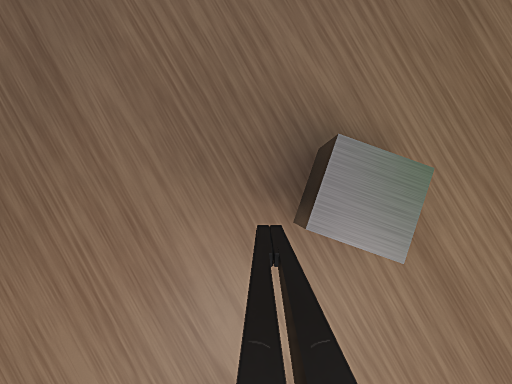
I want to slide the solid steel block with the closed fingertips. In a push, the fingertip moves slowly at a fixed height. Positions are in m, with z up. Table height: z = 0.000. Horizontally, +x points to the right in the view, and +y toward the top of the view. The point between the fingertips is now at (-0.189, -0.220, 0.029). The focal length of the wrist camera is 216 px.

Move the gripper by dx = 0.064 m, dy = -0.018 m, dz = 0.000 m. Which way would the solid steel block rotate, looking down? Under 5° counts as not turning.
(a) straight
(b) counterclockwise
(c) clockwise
a

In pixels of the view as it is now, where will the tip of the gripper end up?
(380, 261)

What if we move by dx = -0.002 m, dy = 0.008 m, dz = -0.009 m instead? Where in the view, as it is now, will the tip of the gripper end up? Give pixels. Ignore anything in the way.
(265, 215)

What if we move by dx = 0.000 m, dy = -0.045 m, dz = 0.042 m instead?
(278, 368)
